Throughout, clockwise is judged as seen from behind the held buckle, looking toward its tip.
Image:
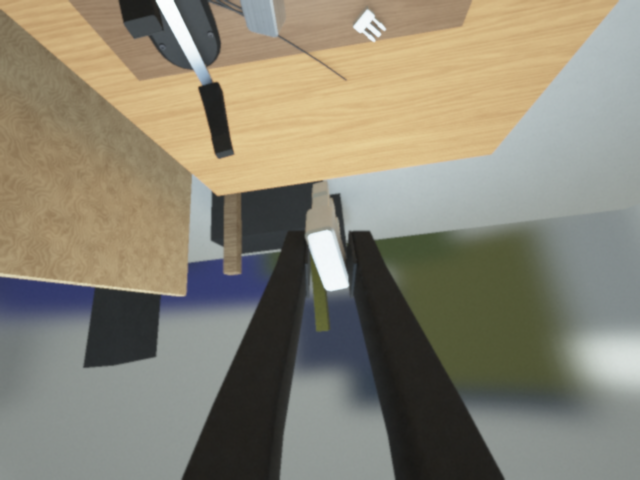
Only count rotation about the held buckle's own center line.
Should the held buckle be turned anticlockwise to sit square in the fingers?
no
